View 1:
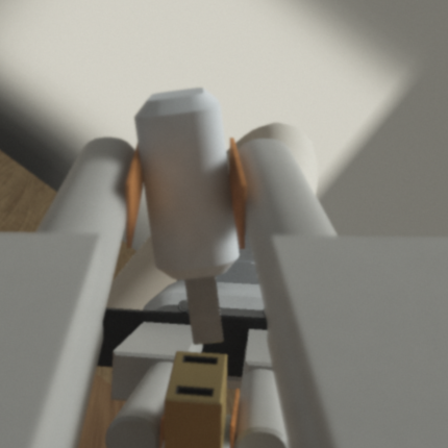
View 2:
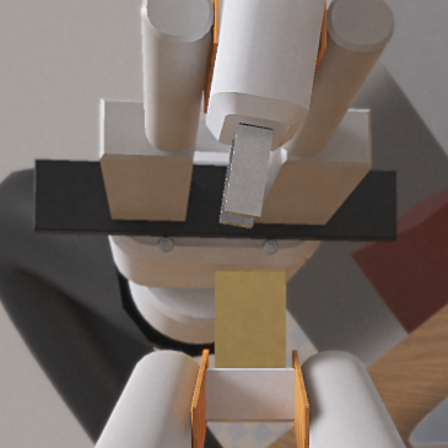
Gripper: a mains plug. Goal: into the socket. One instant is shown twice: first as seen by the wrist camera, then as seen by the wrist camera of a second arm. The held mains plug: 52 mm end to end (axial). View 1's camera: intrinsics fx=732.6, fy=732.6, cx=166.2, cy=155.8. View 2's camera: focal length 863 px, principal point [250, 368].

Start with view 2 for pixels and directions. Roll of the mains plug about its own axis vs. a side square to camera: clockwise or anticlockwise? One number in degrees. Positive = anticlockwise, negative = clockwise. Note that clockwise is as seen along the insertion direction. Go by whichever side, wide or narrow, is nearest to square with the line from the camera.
3.9
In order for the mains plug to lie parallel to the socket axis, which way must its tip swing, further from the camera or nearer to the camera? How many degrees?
nearer, 5.7°
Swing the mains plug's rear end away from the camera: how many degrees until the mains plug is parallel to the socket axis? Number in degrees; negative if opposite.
5.7
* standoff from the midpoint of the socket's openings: 10.8 mm
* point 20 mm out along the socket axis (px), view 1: [198, 291]
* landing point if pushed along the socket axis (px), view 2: [238, 279]
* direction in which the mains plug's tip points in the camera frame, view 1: [0.13, 0.98, 0.14]
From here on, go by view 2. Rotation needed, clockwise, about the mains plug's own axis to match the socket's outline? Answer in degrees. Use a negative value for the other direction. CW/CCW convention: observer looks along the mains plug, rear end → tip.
6.3
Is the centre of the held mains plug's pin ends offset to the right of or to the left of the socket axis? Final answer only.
left
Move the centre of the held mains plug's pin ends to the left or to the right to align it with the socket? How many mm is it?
right, 2.1 mm
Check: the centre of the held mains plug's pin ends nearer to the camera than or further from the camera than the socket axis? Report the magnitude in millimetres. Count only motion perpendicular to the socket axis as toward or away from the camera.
0.0 mm
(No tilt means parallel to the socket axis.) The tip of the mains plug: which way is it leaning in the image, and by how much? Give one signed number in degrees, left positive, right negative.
8.6°
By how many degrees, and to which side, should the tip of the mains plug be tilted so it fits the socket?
8.6° to the right
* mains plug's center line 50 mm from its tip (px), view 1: [177, 101]
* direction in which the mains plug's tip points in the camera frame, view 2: [-0.15, 0.99, 0.02]
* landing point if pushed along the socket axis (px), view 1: [207, 375]
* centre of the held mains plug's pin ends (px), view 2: [238, 221]
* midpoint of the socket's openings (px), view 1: [197, 374]
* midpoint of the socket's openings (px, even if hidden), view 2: [250, 279]
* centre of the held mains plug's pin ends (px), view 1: [207, 330]
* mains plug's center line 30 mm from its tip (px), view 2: [263, 57]
